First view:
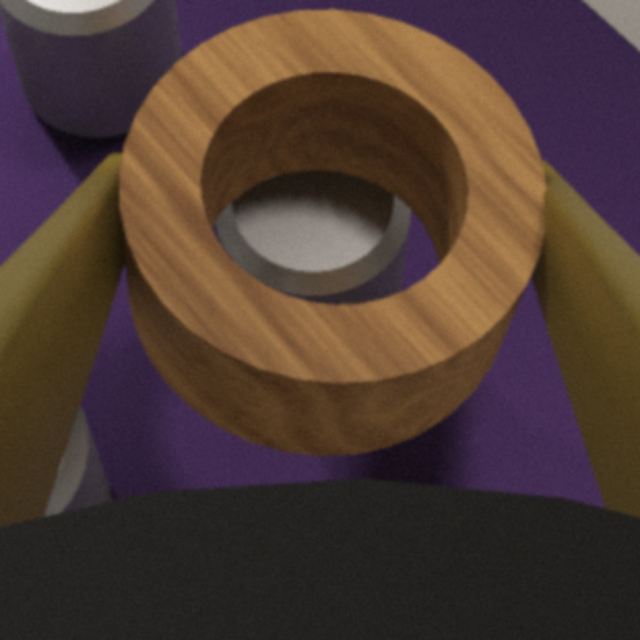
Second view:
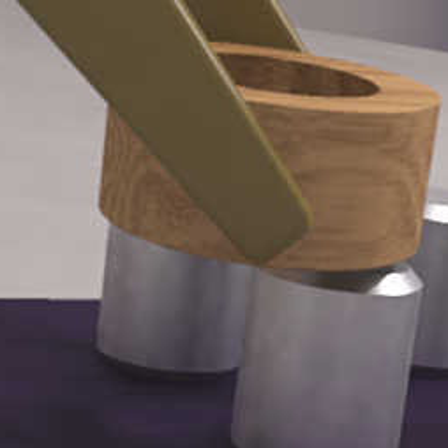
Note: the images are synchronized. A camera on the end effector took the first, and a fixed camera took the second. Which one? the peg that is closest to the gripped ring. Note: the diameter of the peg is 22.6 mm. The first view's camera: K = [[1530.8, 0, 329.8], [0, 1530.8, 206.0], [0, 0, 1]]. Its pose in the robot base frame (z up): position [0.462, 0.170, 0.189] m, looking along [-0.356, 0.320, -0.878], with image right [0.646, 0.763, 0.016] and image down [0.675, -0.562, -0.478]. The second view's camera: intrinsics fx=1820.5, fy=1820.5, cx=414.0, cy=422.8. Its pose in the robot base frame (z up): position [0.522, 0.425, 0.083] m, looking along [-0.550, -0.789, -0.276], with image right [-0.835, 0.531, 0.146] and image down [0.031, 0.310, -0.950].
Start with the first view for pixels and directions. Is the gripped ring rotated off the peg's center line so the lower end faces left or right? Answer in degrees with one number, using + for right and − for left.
-4
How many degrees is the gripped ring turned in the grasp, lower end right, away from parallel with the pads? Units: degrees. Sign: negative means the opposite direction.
-4
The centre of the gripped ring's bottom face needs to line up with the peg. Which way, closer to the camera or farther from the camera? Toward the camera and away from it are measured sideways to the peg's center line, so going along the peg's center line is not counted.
Farther
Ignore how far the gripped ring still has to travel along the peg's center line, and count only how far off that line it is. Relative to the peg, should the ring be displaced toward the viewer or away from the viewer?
Away from the viewer
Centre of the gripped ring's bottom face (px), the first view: (320, 273)
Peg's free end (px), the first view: (312, 198)
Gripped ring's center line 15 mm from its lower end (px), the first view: (331, 206)
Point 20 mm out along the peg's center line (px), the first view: (313, 104)
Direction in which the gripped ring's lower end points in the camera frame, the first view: [-0.08, 0.49, 0.87]
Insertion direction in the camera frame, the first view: [-0.02, 0.48, 0.88]
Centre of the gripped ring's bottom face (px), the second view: (260, 224)
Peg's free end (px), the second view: (339, 257)
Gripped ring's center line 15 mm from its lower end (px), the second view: (274, 110)
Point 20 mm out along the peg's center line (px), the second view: (360, 105)
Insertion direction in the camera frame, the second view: [-0.15, 0.95, 0.28]
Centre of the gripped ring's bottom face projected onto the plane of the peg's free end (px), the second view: (257, 245)
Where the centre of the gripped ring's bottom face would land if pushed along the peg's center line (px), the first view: (320, 284)
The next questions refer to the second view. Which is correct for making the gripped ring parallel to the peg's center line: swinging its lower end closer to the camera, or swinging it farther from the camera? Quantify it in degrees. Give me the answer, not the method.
Closer, 4°
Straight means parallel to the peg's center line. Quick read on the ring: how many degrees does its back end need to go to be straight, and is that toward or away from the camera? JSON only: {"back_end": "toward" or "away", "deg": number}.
{"back_end": "away", "deg": 4}
